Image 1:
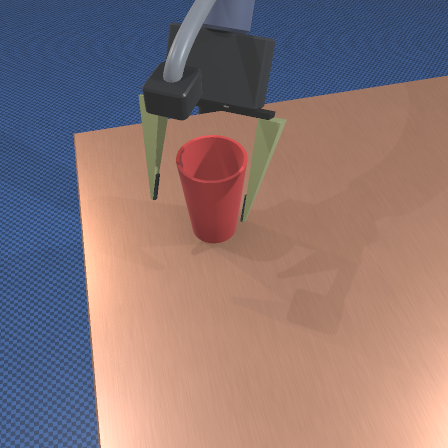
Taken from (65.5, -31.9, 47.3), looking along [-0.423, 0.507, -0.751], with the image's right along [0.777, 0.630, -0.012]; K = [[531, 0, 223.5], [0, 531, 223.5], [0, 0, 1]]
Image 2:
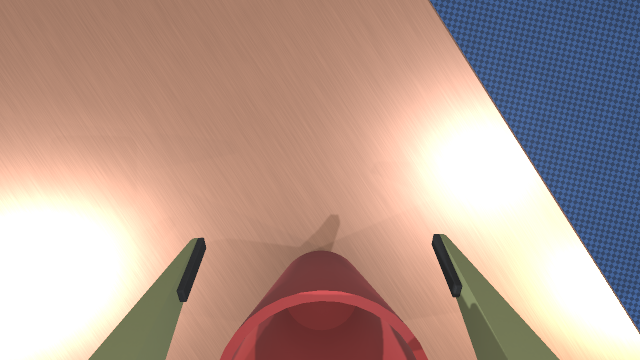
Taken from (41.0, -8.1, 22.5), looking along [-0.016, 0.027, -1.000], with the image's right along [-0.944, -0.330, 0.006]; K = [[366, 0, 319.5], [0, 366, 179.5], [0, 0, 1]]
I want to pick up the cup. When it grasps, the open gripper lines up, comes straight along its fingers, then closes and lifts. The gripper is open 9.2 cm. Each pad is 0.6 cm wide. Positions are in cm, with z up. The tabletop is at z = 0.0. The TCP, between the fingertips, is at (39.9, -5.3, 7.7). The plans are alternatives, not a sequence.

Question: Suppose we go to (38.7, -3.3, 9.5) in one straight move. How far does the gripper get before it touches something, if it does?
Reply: All the way

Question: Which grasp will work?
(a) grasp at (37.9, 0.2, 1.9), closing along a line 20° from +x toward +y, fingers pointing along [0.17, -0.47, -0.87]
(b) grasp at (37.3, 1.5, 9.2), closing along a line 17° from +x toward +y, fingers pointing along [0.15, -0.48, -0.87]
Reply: (a)

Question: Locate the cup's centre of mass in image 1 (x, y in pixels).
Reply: (213, 195)
